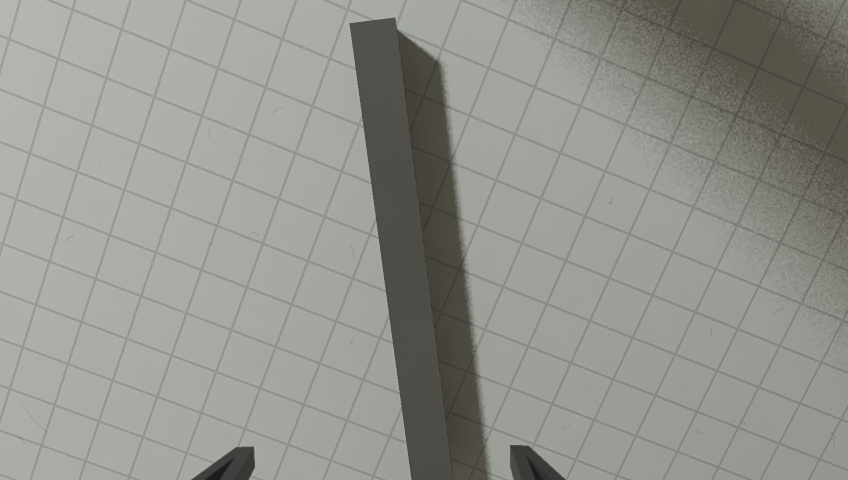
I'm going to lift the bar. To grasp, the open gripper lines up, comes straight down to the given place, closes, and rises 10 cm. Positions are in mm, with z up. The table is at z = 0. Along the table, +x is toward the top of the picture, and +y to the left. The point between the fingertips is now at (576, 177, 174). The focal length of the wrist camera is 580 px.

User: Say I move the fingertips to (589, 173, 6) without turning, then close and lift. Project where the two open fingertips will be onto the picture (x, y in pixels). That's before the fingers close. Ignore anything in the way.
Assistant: (352, 268) and (470, 268)

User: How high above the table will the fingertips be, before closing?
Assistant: 6 mm

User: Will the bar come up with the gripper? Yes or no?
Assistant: Yes
